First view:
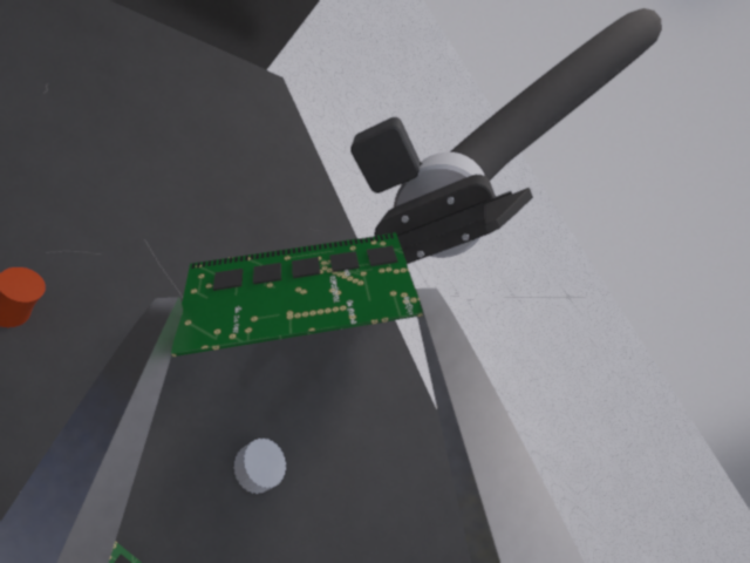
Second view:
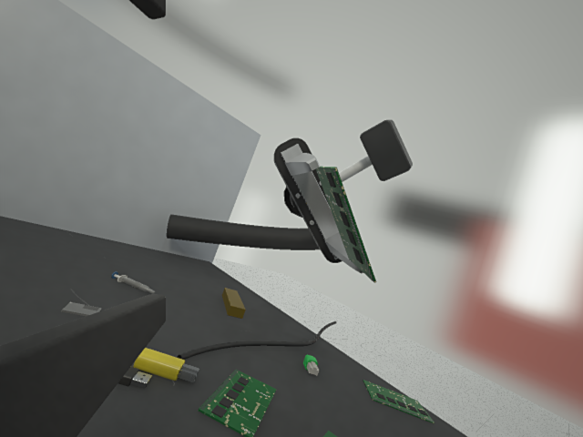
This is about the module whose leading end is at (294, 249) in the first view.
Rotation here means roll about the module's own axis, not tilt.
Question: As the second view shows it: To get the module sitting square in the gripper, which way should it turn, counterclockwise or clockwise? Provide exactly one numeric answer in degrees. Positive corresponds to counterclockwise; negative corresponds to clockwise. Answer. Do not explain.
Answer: +5.4
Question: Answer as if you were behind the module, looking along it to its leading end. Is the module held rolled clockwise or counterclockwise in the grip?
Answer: counterclockwise
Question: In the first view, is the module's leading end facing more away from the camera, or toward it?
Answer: away
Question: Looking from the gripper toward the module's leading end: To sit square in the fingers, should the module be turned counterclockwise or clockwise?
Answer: clockwise
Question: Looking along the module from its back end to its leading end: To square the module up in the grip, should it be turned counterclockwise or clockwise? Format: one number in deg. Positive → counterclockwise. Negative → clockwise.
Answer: -5.4
